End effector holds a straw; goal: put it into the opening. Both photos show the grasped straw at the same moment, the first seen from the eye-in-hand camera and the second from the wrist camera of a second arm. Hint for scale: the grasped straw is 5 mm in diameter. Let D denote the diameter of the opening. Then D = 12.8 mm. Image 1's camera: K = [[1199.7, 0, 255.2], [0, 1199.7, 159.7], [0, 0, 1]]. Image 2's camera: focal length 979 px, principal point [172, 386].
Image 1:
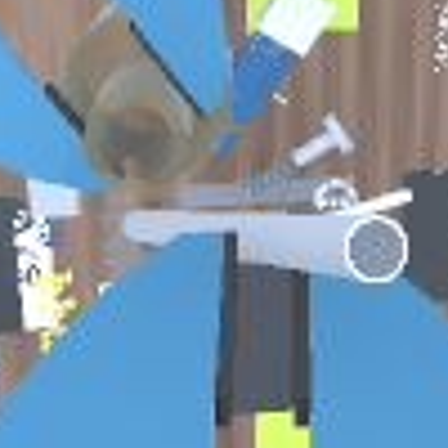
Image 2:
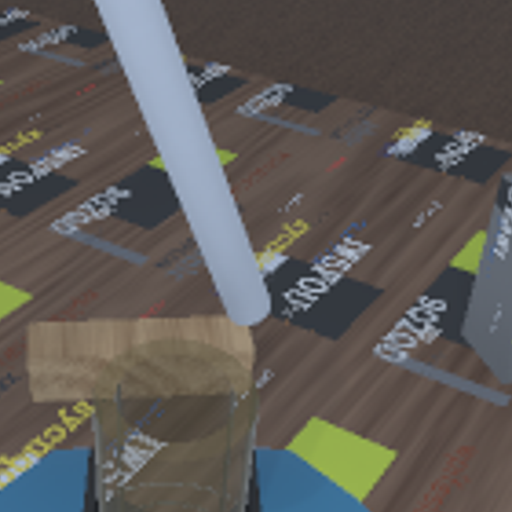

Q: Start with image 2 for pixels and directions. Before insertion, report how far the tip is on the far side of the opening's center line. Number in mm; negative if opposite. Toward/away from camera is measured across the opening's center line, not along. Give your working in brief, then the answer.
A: Image 2: tip at [249, 308], opening at [176, 396]
Image 1: tip at [136, 225], opening at [136, 142]
Let g be the gap along the axis, d the offset away from image 2's camera, and s the offset to the right in image 2
s ≈ 7.3 mm
In image 2 it looks 10.3 mm out along the axis: 0.68 g + 0.74 d - 0.04 s = 10.3
In image 1 it looks 3.7 mm across the axis (right is positive): 0.73 d - 0.68 s = 3.7
Solving: g = 2.7 mm, d = 11.9 mm
=> 11.9
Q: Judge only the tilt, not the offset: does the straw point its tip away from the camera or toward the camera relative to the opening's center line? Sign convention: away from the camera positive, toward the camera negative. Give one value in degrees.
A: 7
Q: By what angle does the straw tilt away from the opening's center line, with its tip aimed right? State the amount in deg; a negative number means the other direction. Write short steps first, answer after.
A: Tip at [249, 308]
30 mm back along its center line: [165, 94]
If it were straight, that would be at [276, 62]
The difference has a component of 108.3 px left
At about 11.12 px/mm, that's 108.3 / 11.12 = 9.7 mm
Its rear end leans asin(9.7 / 30) = 19° that way, so its tip points right
=> 19
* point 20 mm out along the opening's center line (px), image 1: [128, 172]
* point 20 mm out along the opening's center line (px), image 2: [181, 249]
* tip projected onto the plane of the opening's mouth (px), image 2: [247, 325]
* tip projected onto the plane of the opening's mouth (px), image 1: [137, 220]
